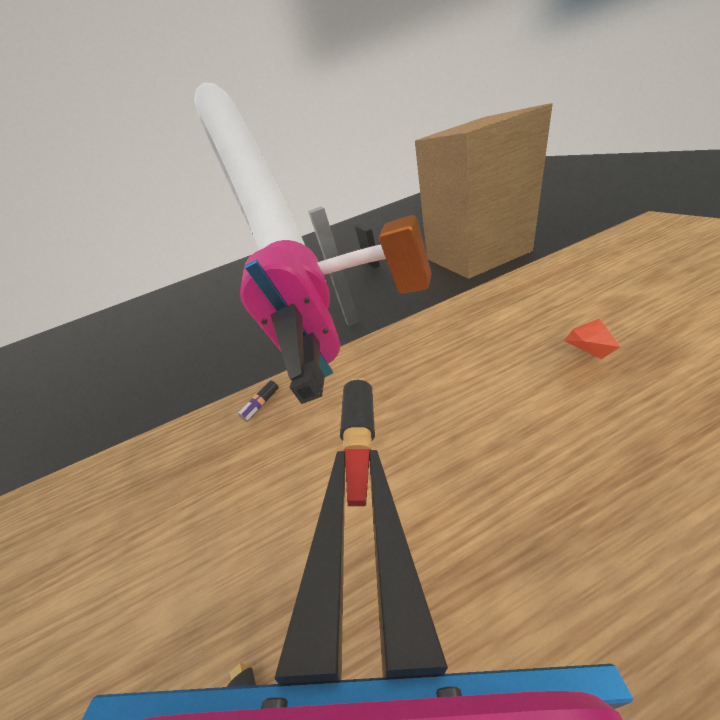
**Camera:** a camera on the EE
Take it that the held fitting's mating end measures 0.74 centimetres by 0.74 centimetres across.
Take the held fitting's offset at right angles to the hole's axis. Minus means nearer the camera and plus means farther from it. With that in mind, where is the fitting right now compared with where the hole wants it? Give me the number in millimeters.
-11 mm

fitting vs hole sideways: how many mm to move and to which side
31 mm, left

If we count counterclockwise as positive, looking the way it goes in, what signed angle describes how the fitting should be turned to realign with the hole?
23.4°

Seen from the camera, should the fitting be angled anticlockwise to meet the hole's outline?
Yes

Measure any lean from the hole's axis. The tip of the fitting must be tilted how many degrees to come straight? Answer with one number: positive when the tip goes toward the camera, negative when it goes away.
-3.2°

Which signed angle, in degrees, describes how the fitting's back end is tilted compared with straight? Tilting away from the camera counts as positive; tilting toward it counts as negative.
+3.2°
